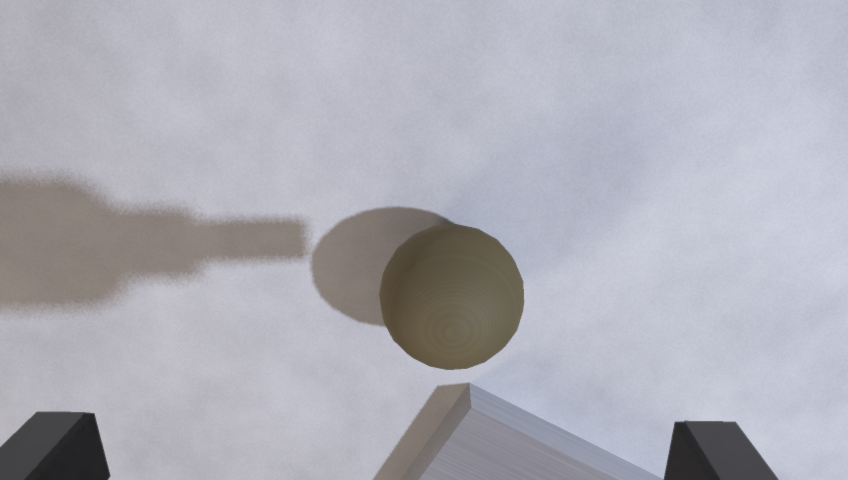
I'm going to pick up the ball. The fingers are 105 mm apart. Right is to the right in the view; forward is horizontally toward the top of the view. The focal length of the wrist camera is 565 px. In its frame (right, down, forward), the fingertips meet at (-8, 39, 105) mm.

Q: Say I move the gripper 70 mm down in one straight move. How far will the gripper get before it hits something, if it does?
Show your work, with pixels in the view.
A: Path of the gripper's tip: (382, 448) to (404, 285)
Height above the table: 119 mm to 48 mm
Nothing is in the way.
Answer: All the way

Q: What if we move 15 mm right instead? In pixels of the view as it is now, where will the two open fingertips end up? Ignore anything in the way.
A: (184, 445) and (751, 454)

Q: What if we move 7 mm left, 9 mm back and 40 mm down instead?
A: (169, 363) and (574, 368)

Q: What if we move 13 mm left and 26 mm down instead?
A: (109, 365) and (565, 371)

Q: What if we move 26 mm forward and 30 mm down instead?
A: (155, 253) and (633, 257)

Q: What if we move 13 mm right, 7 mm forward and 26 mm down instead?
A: (216, 341) and (685, 346)

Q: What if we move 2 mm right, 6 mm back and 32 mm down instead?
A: (188, 372) and (620, 377)

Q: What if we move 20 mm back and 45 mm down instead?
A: (208, 391) and (593, 396)
